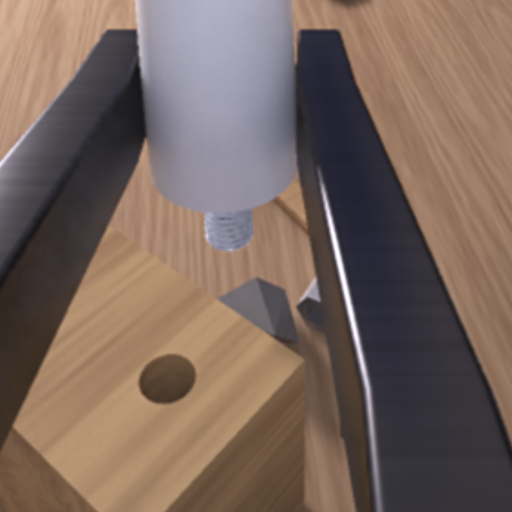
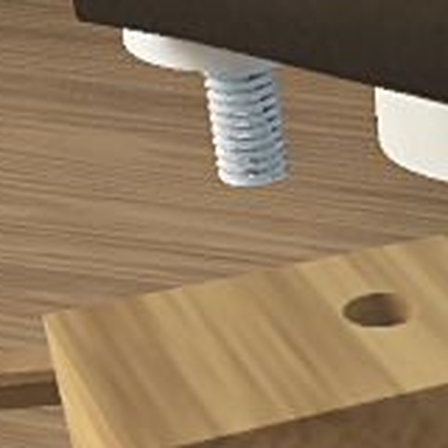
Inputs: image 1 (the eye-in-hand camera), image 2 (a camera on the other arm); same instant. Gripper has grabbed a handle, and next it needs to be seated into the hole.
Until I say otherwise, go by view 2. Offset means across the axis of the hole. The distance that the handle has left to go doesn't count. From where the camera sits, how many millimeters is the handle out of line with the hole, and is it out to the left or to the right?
15.4 mm, to the left

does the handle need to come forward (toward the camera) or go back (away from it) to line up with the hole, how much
forward, 22.7 mm

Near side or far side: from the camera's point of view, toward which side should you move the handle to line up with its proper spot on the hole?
Near side

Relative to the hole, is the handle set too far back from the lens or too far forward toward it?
Too far back from the lens, 22.7 mm.
